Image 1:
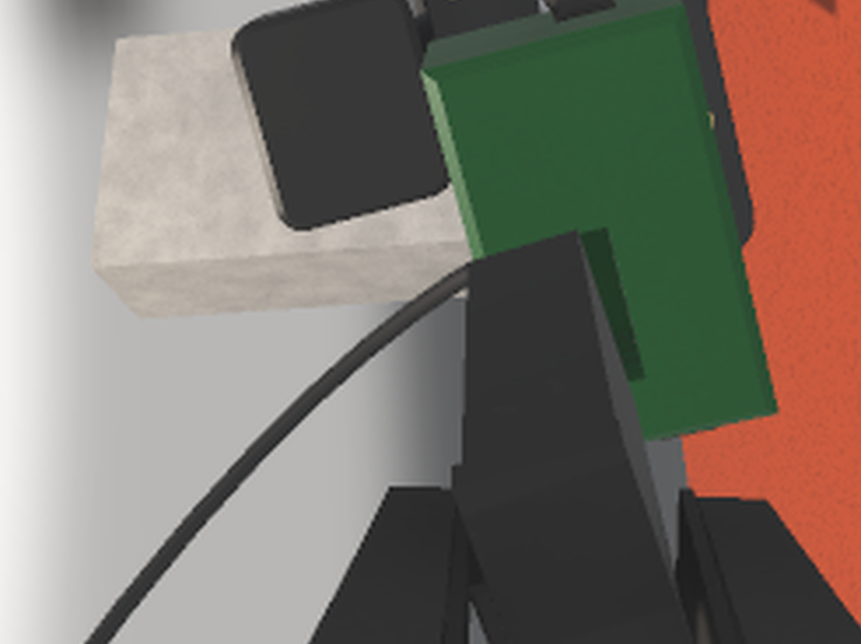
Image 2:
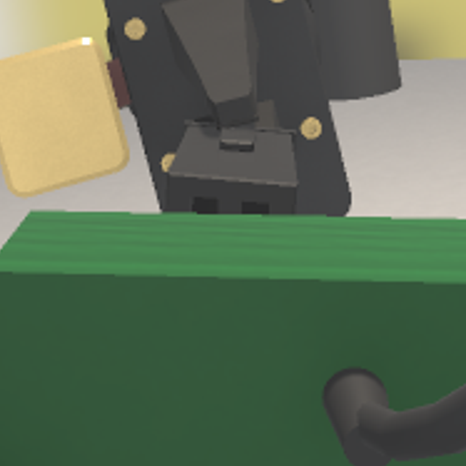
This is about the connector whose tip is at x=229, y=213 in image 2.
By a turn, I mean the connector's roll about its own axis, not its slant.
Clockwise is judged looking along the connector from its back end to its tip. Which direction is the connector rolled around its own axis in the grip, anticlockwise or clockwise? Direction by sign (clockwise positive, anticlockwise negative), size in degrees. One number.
-18.3

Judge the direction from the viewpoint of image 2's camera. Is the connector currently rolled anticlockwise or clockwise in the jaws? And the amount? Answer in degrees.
clockwise, 18.3 degrees

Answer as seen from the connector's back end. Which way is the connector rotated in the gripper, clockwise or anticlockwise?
anticlockwise
